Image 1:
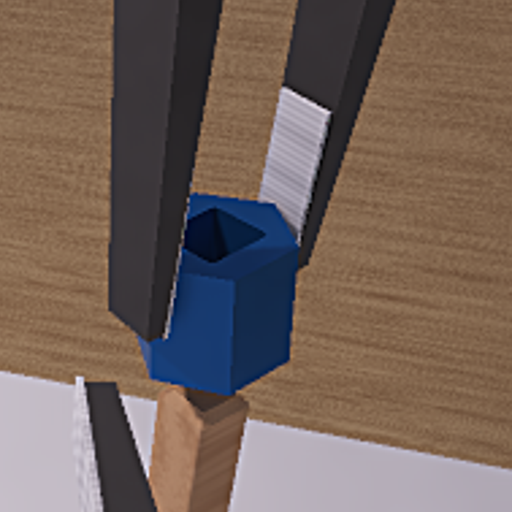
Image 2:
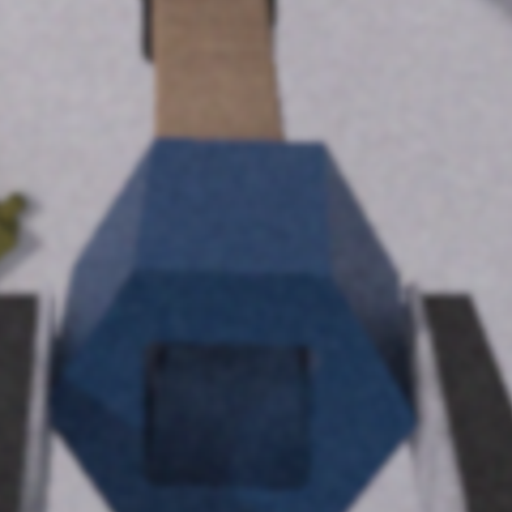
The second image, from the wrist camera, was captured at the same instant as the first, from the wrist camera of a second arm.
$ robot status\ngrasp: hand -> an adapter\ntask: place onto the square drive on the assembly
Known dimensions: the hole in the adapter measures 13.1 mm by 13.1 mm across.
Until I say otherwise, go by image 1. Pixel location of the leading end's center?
[210, 347]
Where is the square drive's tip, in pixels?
[204, 391]
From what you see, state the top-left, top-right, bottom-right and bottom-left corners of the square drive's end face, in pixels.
[165, 387], [206, 366], [244, 395], [203, 417]
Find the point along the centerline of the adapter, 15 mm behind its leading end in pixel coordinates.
[212, 280]
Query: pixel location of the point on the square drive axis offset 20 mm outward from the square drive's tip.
[218, 307]
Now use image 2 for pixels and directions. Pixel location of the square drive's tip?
[220, 226]
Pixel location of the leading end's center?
[235, 268]
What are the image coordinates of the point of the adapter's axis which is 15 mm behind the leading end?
[231, 353]
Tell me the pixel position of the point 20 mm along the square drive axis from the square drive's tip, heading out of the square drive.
[226, 348]
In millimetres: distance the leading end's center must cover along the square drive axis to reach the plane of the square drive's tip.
9 mm
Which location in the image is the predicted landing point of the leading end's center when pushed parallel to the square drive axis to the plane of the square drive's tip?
[232, 214]
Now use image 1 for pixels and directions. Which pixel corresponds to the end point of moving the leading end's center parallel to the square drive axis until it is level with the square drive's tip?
[204, 385]
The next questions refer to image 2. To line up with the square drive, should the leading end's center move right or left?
Left
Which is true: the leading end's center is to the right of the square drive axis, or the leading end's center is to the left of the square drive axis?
Right
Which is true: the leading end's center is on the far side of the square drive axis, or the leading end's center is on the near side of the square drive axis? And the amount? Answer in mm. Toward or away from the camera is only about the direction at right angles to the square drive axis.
Near side, 1 mm
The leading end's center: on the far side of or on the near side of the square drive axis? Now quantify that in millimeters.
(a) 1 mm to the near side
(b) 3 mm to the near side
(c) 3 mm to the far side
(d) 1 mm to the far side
a
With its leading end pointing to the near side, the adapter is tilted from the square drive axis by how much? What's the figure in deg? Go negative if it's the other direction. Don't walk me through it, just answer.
-5
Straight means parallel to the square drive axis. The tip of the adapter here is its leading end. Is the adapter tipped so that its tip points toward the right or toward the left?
Its tip points toward the right.
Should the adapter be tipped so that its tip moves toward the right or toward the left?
Its tip should move toward the left.
